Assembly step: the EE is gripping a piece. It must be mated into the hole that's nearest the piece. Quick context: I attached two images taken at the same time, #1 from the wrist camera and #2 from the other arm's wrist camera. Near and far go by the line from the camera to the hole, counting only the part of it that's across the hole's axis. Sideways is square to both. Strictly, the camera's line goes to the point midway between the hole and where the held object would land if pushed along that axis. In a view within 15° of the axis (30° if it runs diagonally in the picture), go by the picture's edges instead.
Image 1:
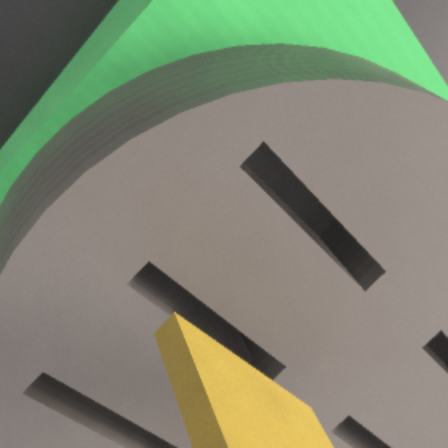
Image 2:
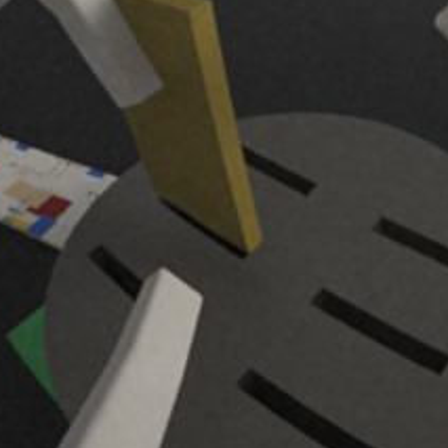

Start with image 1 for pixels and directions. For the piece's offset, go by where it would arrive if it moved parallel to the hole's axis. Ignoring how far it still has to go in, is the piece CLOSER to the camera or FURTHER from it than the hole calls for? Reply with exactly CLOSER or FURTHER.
FURTHER

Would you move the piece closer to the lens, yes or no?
Yes

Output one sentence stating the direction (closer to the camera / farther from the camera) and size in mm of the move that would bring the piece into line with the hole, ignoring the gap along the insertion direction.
Move it 6 mm closer to the camera.

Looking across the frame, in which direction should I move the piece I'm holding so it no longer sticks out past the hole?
To the left.

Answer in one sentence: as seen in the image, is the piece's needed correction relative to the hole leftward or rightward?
Its needed correction is leftward.

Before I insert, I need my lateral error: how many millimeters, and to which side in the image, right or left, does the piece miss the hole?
1 mm, right
